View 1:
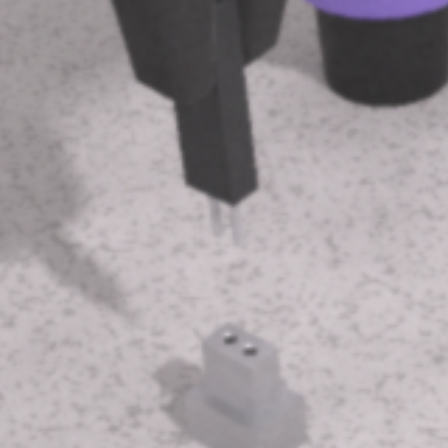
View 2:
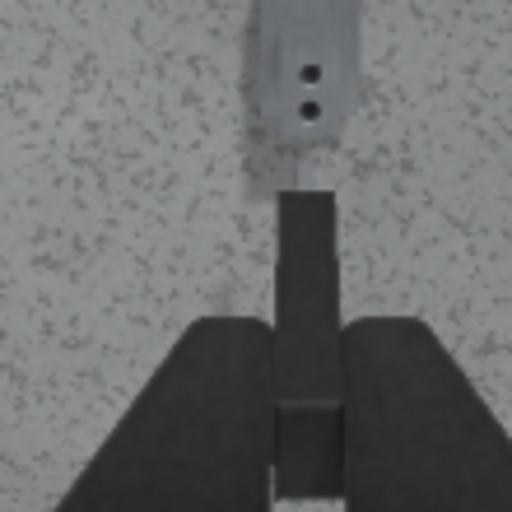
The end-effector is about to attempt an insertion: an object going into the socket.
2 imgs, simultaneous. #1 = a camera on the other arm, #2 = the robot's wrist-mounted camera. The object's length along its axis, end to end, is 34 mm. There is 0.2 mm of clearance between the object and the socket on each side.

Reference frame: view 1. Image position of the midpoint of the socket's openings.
(239, 344)

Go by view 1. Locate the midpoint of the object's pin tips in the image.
(228, 239)

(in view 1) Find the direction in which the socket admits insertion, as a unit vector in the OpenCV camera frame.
[0.08, 0.76, 0.64]

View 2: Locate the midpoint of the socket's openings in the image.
(310, 94)

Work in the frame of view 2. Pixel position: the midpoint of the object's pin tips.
(305, 186)

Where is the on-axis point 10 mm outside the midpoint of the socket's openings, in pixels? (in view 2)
(310, 145)

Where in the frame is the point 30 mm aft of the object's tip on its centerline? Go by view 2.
(308, 415)

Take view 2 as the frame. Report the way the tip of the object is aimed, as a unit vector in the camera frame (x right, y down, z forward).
[-0.01, -0.39, 0.92]

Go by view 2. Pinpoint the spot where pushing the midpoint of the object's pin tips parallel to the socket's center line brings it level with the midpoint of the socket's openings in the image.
(305, 100)

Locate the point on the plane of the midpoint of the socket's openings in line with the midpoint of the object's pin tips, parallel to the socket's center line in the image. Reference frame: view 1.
(238, 340)

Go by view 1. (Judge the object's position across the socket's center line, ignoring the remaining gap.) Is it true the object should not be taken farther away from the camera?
Yes

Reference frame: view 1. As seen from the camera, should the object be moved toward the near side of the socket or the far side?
near

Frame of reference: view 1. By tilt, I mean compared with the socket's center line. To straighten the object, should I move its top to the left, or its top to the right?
Top to the right

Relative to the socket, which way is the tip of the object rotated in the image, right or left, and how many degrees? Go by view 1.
Right, 2.0 degrees

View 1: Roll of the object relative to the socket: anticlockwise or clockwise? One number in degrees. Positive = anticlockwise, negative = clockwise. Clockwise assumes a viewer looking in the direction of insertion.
0.0
